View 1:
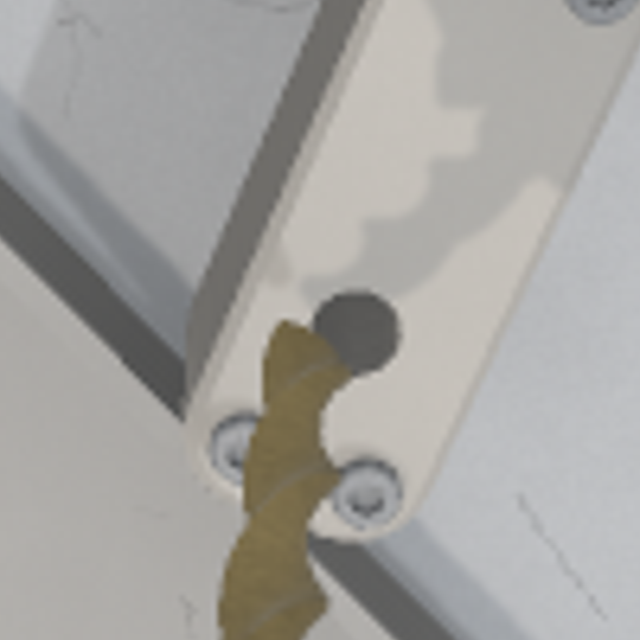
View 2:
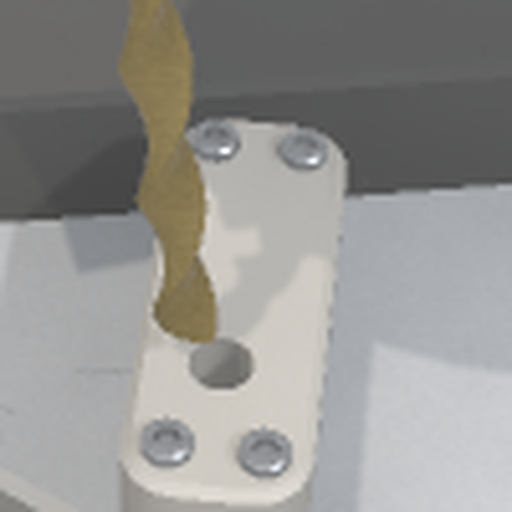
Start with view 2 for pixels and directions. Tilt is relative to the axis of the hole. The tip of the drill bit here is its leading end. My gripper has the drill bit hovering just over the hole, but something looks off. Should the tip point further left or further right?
Further left.

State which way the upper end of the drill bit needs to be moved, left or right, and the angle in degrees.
Right, 5 degrees

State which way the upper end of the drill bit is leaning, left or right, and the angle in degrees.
Left, 5 degrees

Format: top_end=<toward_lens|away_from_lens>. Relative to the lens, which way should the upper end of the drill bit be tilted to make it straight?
top_end=away_from_lens

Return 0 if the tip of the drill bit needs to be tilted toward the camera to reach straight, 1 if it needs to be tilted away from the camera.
0

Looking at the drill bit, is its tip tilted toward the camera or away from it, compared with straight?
away

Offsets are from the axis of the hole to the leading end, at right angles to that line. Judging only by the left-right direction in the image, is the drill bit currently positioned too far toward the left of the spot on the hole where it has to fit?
Yes

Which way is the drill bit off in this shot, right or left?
It's off to the left.

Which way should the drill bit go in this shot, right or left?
It should go right.
